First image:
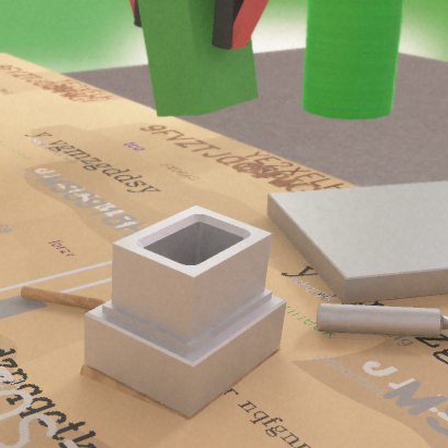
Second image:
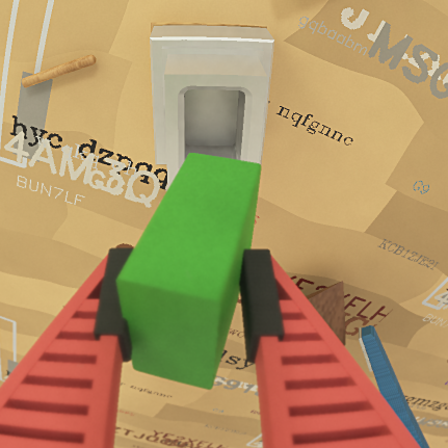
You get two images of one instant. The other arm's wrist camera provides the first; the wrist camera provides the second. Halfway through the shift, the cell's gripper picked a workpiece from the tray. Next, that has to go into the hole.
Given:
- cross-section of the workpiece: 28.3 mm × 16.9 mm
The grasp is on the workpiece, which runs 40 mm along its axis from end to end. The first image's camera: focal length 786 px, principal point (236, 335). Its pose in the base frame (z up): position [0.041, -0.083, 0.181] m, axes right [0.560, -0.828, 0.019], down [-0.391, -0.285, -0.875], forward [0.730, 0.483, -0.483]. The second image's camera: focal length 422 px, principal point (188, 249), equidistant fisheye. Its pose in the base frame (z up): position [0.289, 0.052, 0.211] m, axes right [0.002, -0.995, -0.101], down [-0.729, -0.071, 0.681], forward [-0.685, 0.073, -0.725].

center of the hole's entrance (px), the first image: (195, 238)
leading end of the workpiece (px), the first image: (209, 106)
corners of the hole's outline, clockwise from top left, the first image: (140, 243), (199, 215), (247, 233), (190, 263)
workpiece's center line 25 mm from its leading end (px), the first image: (195, 14)
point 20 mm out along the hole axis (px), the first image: (199, 177)
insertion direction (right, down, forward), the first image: [-0.10, 0.84, 0.53]
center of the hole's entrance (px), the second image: (213, 135)
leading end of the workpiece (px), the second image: (221, 207)
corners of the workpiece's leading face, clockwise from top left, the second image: (188, 151), (262, 163), (249, 256), (187, 244)
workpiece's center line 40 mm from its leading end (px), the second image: (170, 340)
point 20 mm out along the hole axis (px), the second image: (217, 168)
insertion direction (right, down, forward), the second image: [0.01, -0.68, 0.73]
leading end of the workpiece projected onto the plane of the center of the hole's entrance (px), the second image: (214, 130)
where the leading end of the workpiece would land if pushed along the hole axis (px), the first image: (198, 236)
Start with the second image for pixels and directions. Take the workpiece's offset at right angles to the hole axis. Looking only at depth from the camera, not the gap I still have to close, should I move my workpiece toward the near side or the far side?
Toward the far side.
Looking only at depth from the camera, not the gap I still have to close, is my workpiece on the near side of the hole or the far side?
It's on the near side.
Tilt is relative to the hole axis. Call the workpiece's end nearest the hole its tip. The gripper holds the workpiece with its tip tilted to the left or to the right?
The tip is tilted to the right.
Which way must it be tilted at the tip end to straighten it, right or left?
left
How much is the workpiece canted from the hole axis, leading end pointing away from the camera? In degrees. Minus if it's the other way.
2
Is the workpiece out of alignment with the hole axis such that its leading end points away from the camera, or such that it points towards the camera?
away
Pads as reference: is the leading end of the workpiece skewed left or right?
right
